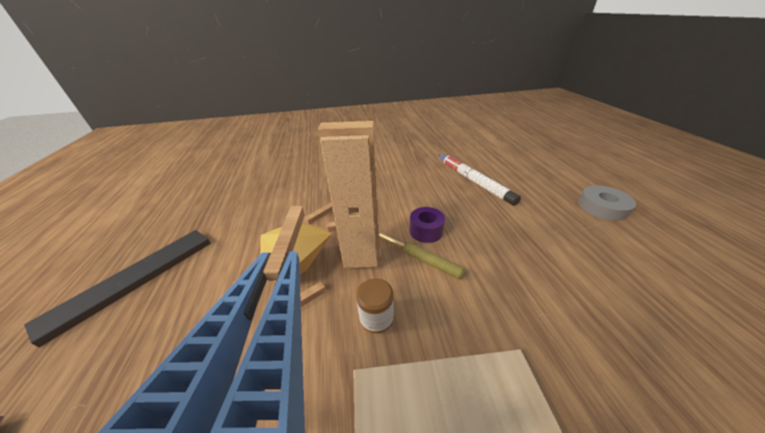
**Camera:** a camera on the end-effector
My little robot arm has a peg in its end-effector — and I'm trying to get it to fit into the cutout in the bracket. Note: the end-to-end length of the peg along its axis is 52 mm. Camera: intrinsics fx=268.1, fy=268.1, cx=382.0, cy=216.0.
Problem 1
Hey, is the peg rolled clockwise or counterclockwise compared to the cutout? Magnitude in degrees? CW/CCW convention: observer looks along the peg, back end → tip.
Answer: Can't tell exactly from this view: probably between 16° clockwise and 15° counterclockwise. A closer look or another angle would help.
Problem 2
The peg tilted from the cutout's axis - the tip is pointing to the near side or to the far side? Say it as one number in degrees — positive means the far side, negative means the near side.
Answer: -2
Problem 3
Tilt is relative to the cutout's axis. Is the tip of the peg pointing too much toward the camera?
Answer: Yes
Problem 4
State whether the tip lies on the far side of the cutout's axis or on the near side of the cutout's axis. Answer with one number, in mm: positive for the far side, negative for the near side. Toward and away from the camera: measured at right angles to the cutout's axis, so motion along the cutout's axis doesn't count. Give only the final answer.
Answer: -14.6
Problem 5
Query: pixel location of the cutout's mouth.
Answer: [354, 211]
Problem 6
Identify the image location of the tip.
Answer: [298, 210]
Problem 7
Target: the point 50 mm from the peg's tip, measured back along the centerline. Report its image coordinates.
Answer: [274, 273]
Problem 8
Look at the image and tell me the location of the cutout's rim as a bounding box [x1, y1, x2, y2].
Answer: [348, 207, 359, 216]
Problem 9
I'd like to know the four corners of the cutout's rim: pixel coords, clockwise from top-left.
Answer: [348, 208], [358, 207], [359, 215], [349, 216]
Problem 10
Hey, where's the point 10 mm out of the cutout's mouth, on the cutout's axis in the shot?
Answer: [353, 219]
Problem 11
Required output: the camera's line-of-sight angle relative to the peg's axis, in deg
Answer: 42°
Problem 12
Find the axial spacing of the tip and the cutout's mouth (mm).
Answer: 30.0 mm
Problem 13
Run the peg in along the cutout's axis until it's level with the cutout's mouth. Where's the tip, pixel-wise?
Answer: [307, 185]
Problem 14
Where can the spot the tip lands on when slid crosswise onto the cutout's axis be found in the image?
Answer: [351, 238]
